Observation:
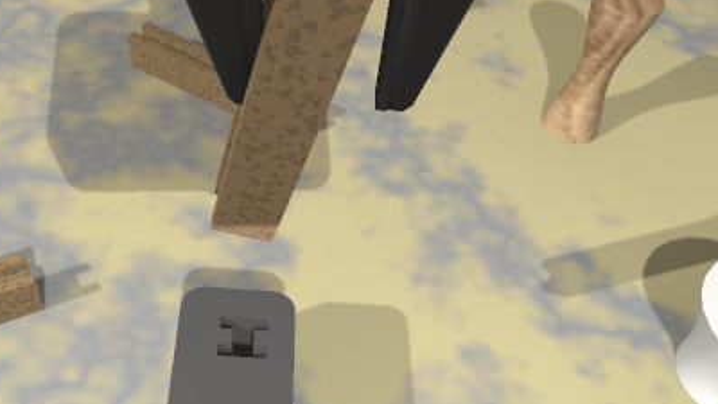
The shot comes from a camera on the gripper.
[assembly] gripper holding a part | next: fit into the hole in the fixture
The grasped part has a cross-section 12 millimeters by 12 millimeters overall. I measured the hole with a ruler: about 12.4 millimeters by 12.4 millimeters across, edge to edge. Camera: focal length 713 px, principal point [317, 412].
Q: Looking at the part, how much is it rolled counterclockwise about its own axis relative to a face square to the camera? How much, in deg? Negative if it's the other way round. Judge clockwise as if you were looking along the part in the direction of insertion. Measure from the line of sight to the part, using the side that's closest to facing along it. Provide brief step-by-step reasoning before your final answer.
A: Across its tip, its midline runs from [213, 204] to [273, 218]
Square to the camera, that would run from [214, 200] to [272, 222]
So it's rolled about 11° counterclockwise
Answer: 11
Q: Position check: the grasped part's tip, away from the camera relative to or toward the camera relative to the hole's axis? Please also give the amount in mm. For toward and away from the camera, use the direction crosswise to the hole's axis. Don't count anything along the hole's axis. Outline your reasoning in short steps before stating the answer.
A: Tip at [243, 211], hole at [243, 336]
Gap along the axis ≈ 44.8 mm
Pushed straight in, it lands at [241, 346]
Its miss has a component of 9.2 px toward the camera
Scale that way ≈ 3.23 px/mm
Offset = 9.2 / 3.23 = 2.8 mm
Answer: Toward, 2.8 mm
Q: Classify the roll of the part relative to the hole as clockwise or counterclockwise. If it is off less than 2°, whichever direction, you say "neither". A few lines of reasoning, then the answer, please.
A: Across its tip, its midline runs from [213, 204] to [273, 218]
Matched to the hole, that would run from [213, 204] to [273, 218]
So it's rolled about 0°
Answer: neither
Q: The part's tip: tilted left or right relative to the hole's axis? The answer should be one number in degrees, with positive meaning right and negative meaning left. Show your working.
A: Tip at [243, 211]
30 mm back along its center line: [282, 95]
If it were straight, that would be at [245, 71]
The difference has a component of 37.3 px right
At about 6.29 px/mm, that's 37.3 / 6.29 = 5.9 mm
Its top leans asin(5.9 / 30) = 11° that way, so its tip points left
Answer: -11
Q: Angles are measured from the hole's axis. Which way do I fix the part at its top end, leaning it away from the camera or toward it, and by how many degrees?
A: Away from the camera, 8°
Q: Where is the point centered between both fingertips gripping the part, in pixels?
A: [320, 98]
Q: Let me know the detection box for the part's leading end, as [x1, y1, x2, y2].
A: [211, 180, 274, 243]
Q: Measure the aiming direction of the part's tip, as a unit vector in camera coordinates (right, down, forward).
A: [-0.30, 0.37, 0.88]
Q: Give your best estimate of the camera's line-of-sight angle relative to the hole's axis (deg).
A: 37°
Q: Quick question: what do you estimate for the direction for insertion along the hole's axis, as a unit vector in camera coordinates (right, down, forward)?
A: [-0.10, 0.51, 0.86]
